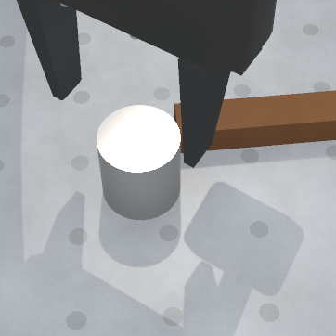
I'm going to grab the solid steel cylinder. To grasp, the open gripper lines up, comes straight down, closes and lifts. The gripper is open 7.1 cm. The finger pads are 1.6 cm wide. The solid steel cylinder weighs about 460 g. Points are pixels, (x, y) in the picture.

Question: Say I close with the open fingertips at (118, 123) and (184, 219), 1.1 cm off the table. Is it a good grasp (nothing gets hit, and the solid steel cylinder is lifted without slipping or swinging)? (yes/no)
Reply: yes
